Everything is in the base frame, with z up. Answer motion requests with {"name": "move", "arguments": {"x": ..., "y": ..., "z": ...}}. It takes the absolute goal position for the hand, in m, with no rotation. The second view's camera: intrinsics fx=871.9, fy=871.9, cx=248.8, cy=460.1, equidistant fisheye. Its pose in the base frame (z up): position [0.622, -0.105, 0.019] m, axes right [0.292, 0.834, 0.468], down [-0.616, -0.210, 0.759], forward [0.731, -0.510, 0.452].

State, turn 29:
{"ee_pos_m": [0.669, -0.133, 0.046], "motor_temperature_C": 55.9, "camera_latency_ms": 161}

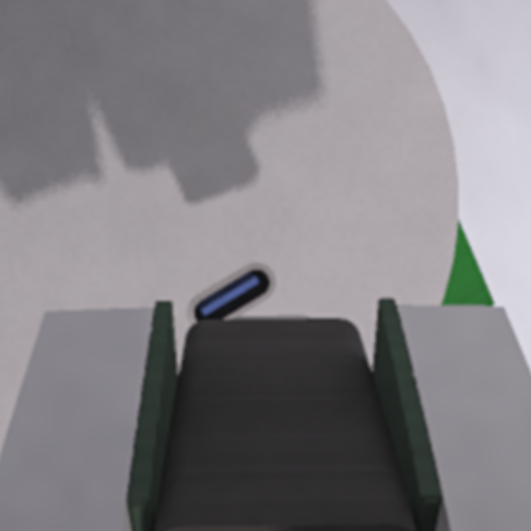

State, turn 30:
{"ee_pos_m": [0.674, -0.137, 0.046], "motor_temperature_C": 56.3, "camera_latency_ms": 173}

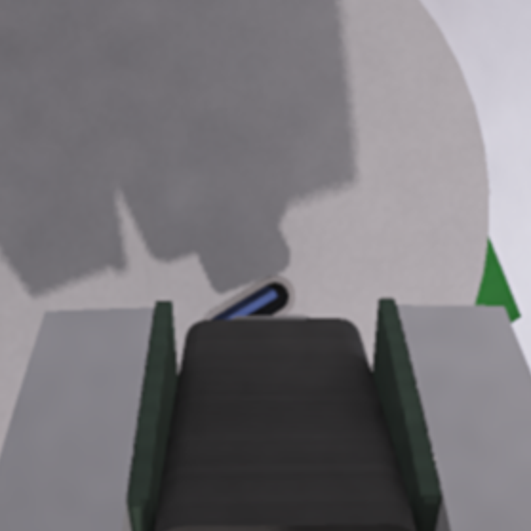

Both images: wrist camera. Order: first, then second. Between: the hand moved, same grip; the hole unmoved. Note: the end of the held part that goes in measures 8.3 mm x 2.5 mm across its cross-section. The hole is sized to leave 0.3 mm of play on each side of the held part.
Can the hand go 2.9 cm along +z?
{"name": "move", "arguments": {"x": 0.674, "y": -0.137, "z": 0.075}}

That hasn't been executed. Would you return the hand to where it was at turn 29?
{"name": "move", "arguments": {"x": 0.669, "y": -0.133, "z": 0.046}}
